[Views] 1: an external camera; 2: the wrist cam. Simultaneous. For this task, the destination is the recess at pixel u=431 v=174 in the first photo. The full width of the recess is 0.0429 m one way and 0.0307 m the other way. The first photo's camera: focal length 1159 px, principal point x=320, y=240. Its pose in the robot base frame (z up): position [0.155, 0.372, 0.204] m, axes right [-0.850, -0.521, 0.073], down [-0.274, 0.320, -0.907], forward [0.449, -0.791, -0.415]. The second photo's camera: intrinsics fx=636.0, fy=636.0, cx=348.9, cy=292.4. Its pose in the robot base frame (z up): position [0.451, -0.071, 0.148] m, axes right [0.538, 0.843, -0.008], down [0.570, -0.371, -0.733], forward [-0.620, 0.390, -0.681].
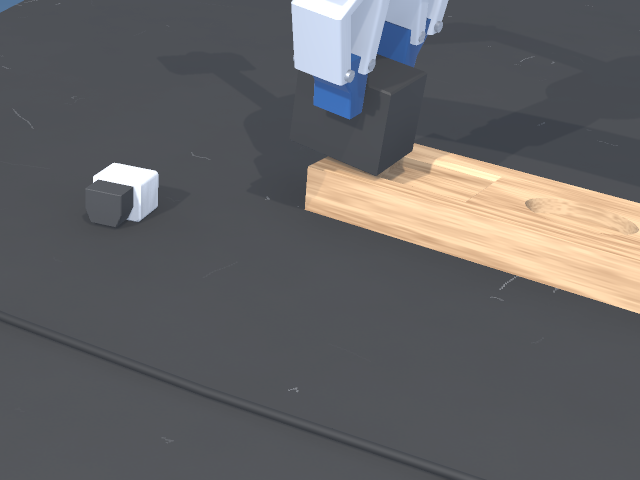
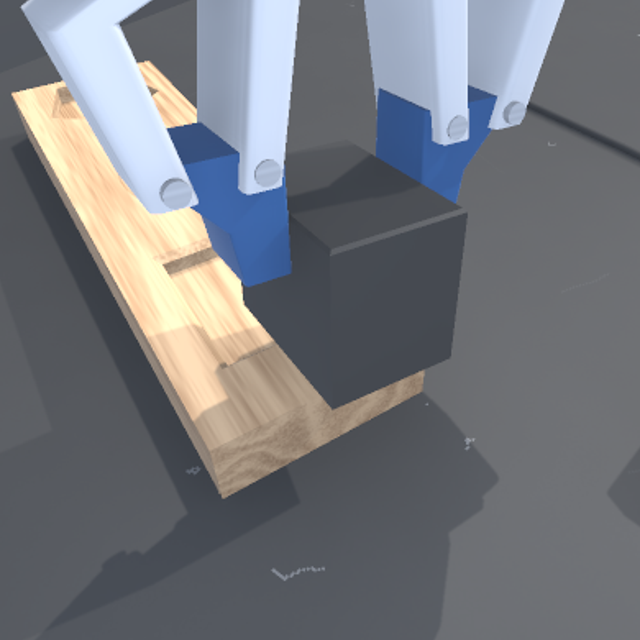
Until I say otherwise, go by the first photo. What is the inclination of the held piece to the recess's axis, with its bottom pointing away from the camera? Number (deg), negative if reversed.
8
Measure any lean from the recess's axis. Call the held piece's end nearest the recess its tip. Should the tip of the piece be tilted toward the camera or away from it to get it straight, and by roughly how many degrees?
Toward the camera, 8°
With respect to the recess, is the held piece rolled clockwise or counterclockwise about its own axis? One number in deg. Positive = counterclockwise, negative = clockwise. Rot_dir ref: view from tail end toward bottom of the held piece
0
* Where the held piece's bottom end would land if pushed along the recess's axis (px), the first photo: x=349, y=159
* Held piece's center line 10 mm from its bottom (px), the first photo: x=354, y=124
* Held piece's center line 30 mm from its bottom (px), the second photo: x=340, y=213
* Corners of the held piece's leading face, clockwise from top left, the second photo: x=247, y=307, x=346, y=273, x=445, y=359, x=334, y=409
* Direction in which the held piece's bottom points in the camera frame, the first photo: [-0.13, 0.84, 0.53]
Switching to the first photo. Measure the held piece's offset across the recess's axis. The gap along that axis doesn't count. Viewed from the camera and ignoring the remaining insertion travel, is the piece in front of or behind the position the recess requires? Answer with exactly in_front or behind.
behind
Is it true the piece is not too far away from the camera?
No
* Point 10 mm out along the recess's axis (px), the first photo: x=433, y=150
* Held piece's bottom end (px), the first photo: x=351, y=146
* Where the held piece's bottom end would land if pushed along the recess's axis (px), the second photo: x=341, y=349
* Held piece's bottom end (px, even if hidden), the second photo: x=341, y=332
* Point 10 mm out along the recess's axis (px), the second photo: x=241, y=252
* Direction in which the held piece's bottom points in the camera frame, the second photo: [0.00, 0.82, 0.57]
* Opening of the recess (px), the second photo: x=246, y=282
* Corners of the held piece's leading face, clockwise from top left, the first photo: x=291, y=140, x=328, y=119, x=409, y=152, x=375, y=176
